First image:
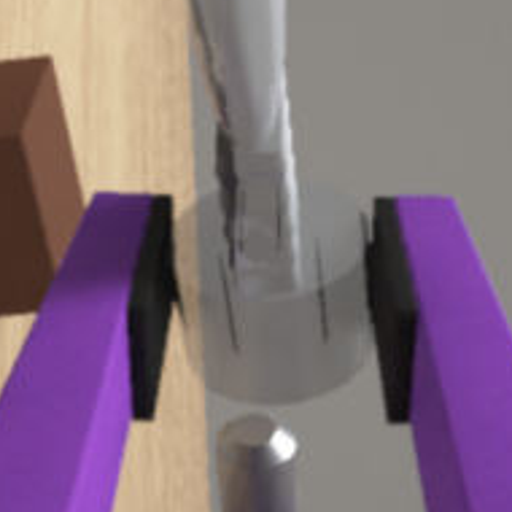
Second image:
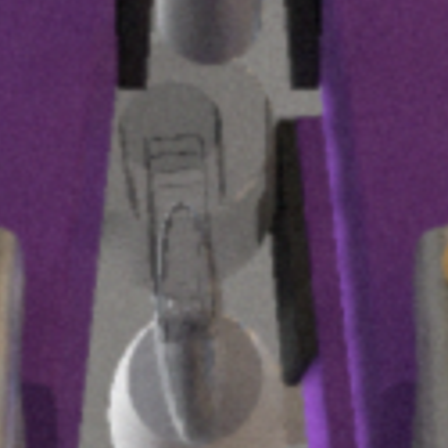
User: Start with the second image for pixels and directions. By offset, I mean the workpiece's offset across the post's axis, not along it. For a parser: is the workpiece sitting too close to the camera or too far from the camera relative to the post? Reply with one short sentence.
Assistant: It is too close to the camera.
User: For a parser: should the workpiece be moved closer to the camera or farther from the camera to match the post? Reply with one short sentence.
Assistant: It should be moved farther from the camera.
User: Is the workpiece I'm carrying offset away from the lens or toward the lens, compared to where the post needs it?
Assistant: It's offset toward the lens.
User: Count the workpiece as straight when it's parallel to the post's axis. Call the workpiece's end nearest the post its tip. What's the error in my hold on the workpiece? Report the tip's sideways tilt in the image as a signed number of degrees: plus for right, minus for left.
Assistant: -4°
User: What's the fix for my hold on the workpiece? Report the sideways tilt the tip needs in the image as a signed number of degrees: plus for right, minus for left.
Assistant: 4°
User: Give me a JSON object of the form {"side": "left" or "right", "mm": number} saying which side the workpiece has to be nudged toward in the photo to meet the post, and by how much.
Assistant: {"side": "right", "mm": 3.4}
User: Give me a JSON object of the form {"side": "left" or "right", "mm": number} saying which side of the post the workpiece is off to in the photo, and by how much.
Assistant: {"side": "left", "mm": 3.4}
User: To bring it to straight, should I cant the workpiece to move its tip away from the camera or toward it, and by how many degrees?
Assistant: Tip toward the camera, 5°
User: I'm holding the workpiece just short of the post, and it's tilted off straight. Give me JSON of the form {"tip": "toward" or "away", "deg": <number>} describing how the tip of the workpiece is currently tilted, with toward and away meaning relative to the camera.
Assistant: {"tip": "away", "deg": 5}
